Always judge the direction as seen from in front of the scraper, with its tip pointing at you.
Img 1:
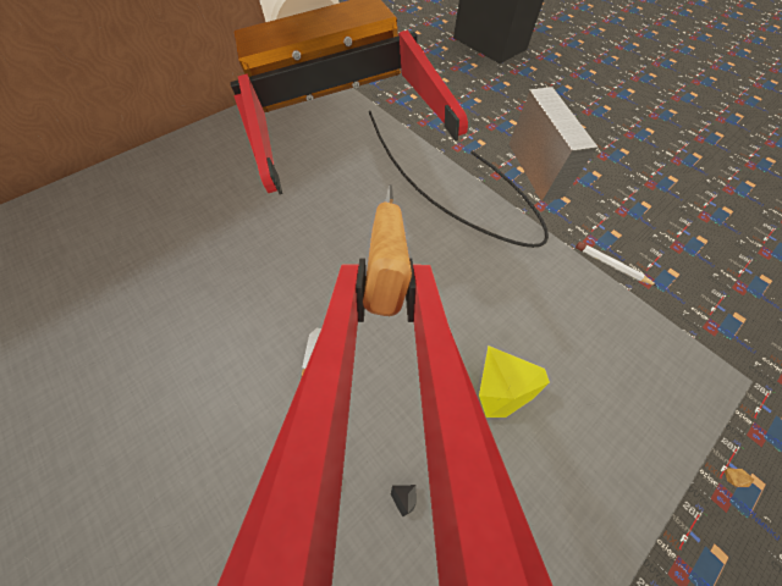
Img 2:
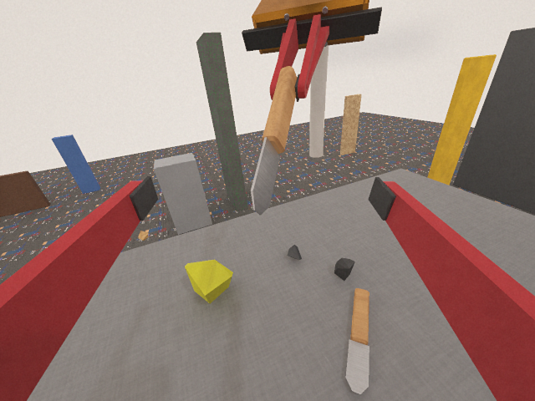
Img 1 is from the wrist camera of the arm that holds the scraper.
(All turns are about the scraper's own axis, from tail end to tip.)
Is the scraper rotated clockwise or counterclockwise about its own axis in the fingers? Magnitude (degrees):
13 deg counterclockwise
